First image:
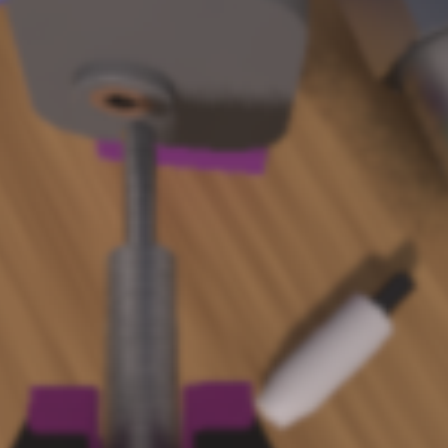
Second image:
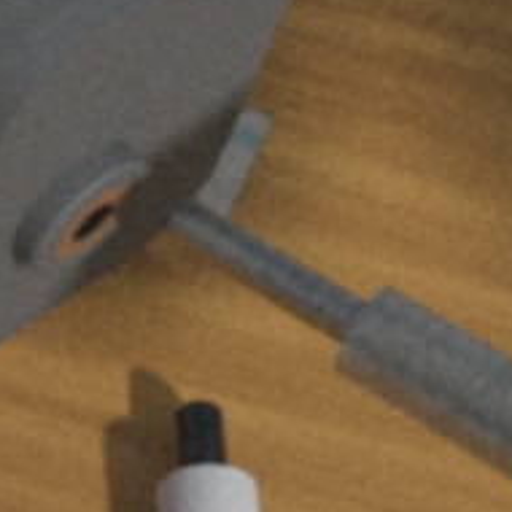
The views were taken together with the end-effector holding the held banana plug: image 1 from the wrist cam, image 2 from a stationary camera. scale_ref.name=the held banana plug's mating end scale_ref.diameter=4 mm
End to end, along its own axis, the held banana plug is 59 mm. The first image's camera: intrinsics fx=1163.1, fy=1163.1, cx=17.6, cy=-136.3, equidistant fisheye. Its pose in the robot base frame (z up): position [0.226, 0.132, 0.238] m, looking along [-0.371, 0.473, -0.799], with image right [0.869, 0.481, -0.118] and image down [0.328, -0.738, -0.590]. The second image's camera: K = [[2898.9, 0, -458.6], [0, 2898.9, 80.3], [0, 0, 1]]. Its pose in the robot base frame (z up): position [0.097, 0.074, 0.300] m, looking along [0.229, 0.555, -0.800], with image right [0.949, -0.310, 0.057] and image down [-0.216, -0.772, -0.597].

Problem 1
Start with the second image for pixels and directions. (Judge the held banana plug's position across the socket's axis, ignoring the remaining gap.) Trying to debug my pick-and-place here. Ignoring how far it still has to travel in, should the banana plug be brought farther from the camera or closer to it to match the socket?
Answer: Farther

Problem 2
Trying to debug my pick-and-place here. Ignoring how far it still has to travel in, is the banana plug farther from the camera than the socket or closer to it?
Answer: Closer

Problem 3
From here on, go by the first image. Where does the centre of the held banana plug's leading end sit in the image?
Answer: x=138, y=126

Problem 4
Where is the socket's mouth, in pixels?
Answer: x=121, y=101

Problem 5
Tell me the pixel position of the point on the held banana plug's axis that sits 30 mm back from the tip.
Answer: x=141, y=357

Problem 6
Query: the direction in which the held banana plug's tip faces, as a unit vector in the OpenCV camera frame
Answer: [0.05, -0.69, 0.72]

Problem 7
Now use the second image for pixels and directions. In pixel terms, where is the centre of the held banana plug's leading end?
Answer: x=174, y=215

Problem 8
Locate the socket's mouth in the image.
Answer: x=92, y=221

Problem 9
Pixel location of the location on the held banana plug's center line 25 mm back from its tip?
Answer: x=442, y=376

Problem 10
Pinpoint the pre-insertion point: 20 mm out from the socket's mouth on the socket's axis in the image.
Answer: x=263, y=392

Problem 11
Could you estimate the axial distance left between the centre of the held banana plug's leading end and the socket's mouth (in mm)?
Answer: 5 mm

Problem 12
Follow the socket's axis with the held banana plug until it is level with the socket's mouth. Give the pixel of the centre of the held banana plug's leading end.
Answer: x=131, y=172

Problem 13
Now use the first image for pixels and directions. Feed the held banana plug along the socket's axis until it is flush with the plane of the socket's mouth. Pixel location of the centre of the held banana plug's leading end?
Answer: x=143, y=88

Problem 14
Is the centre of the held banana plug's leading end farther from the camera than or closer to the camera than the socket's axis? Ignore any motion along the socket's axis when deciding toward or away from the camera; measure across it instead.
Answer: closer
